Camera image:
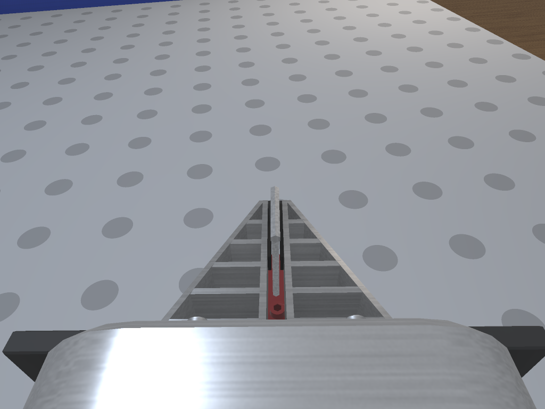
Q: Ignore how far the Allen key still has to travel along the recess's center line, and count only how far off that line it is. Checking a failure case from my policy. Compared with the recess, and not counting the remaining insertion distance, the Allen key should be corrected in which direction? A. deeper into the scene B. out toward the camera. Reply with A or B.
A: A
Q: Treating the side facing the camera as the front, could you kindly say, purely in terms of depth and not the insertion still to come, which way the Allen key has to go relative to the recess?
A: Toward the back
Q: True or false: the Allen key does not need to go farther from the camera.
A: False
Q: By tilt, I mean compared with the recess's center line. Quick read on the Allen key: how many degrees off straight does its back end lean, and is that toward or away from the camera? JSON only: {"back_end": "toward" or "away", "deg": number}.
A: {"back_end": "toward", "deg": 2}
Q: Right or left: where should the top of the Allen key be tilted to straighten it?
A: left
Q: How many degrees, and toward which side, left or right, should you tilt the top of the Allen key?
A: 2 degrees, left
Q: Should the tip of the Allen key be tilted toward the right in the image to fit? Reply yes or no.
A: yes
